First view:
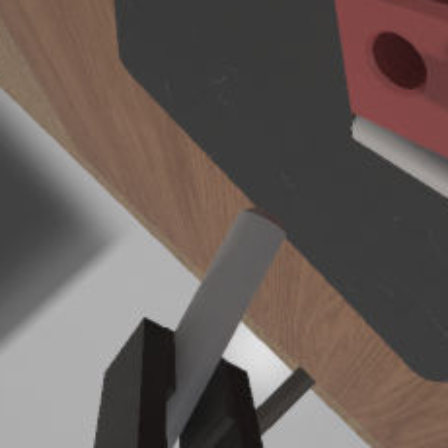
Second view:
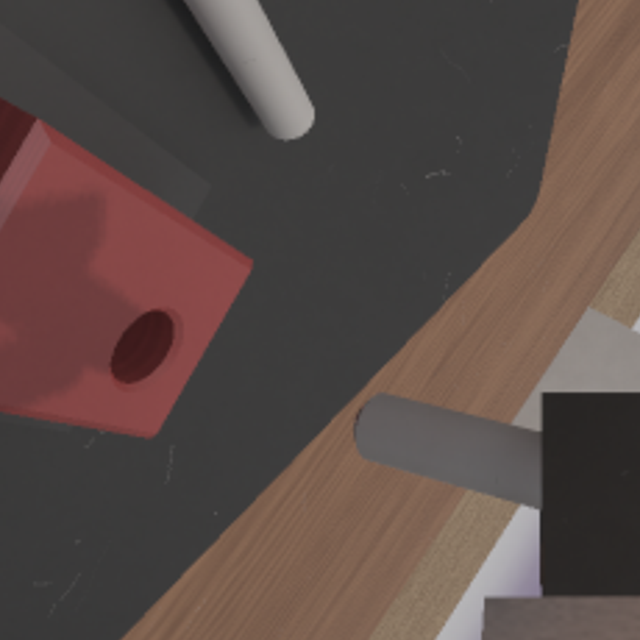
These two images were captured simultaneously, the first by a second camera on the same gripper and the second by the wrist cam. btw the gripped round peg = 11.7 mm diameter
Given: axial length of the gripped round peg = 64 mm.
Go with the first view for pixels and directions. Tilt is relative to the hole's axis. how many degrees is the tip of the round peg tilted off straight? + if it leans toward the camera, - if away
+3°
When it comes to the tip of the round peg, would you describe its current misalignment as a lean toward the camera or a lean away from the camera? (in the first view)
Toward
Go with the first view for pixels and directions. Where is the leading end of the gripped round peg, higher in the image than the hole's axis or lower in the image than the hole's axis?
lower
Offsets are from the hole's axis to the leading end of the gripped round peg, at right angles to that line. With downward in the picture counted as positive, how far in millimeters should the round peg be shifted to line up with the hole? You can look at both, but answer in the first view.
-5.2 mm
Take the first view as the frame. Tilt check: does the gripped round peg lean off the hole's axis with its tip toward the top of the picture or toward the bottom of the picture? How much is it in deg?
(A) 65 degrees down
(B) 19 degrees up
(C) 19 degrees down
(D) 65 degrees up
B
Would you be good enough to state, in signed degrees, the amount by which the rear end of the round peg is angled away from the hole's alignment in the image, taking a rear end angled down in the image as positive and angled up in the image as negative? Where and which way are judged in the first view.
+19°
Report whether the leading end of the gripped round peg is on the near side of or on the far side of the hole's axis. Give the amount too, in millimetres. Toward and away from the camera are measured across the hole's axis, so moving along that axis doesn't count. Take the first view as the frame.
6.4 mm to the far side
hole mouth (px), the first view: (395, 64)
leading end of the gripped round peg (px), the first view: (267, 215)
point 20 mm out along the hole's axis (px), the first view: (331, 123)
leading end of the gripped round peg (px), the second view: (367, 424)
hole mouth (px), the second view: (148, 350)
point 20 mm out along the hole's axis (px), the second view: (238, 403)
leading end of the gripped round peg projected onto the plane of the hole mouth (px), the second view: (170, 309)
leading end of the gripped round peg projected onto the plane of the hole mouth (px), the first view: (398, 93)
